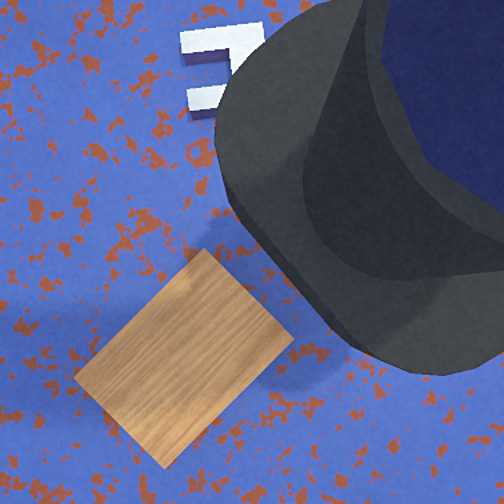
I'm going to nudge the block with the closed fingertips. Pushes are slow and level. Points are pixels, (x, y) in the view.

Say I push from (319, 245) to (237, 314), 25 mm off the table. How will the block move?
It slides along with almost no turn.
